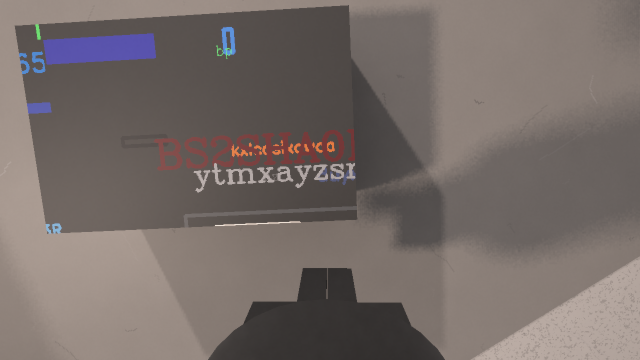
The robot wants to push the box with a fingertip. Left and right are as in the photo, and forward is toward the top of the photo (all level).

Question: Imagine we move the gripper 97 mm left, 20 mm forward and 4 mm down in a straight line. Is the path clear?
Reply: No.
